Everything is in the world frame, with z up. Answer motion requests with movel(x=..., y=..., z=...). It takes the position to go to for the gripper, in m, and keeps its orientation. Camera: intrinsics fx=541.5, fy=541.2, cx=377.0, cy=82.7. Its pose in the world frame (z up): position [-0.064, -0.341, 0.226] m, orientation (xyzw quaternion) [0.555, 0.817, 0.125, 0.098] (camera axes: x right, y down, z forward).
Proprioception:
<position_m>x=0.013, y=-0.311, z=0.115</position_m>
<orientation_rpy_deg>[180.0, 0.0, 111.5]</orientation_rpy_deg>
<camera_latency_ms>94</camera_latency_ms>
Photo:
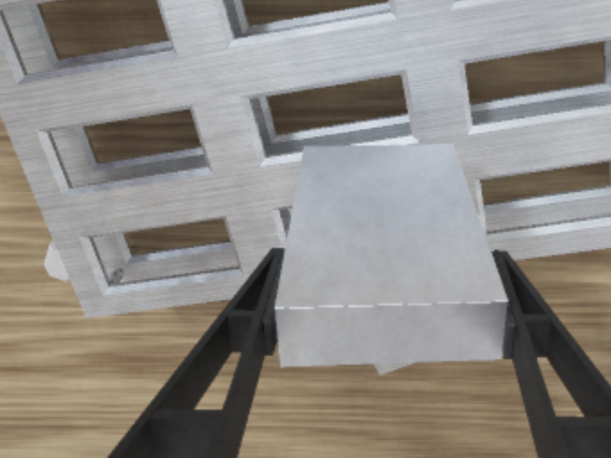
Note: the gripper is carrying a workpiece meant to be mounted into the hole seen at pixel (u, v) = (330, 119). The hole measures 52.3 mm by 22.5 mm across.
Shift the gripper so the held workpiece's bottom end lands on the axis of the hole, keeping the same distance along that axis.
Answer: movel(x=0.012, y=-0.330, z=0.115)
